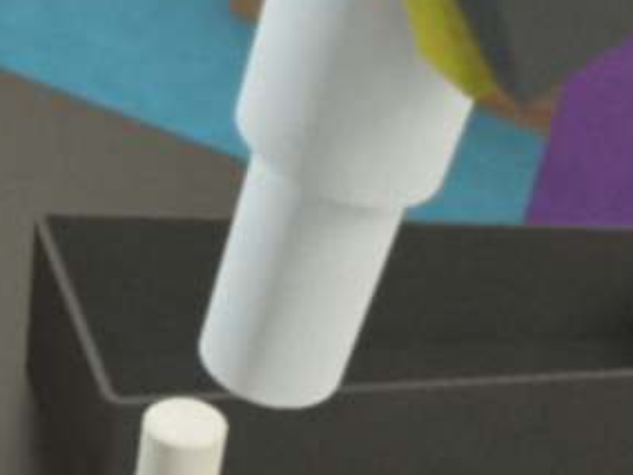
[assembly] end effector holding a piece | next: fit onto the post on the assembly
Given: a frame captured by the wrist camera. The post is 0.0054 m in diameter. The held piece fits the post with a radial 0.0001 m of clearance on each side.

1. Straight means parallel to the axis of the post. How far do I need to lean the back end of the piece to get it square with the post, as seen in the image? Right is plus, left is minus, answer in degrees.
-5°
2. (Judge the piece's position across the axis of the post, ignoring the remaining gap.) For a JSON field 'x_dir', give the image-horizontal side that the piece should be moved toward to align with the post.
left
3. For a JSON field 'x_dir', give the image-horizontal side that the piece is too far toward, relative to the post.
right
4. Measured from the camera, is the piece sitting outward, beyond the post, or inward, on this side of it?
Outward
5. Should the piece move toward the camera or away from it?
toward
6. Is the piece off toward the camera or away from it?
away
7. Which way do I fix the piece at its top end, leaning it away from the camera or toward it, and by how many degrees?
Away from the camera, 6°
